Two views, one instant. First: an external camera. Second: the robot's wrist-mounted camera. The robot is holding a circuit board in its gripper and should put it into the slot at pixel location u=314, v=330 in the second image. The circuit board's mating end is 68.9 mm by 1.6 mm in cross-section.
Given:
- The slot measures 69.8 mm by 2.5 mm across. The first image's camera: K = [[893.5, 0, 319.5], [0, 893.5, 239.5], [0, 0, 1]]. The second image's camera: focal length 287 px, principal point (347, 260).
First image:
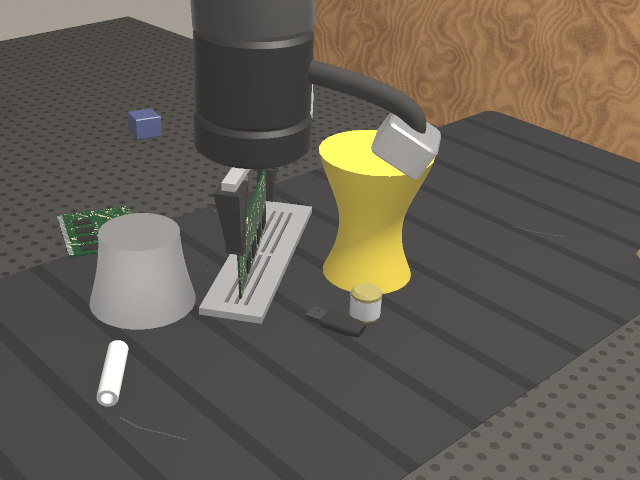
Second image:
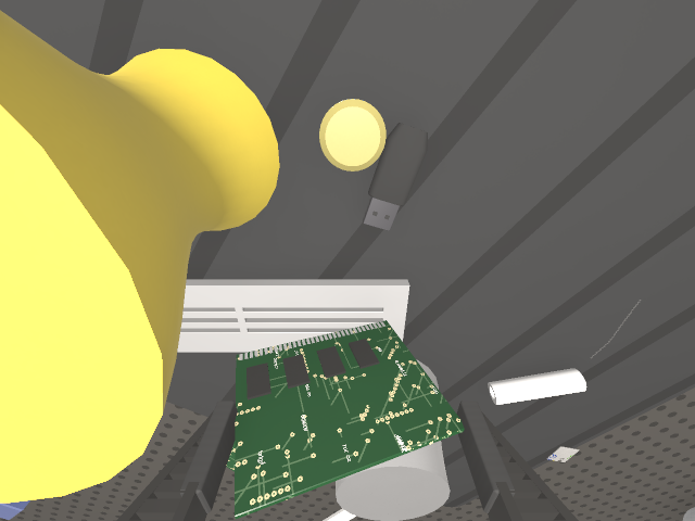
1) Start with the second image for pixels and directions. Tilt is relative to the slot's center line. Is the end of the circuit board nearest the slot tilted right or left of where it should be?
left
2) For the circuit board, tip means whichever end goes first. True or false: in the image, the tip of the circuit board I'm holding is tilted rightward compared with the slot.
False
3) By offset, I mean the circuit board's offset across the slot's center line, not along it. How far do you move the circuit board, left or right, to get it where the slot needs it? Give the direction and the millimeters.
2 mm left
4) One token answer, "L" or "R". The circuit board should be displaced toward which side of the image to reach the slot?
L
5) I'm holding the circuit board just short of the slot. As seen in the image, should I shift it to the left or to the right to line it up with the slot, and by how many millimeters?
To the left, 2 mm
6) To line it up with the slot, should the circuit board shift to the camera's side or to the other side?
the other side
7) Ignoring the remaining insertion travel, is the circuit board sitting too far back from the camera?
No.
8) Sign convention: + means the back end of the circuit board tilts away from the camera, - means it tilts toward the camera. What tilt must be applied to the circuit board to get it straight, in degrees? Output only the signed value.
+6.1
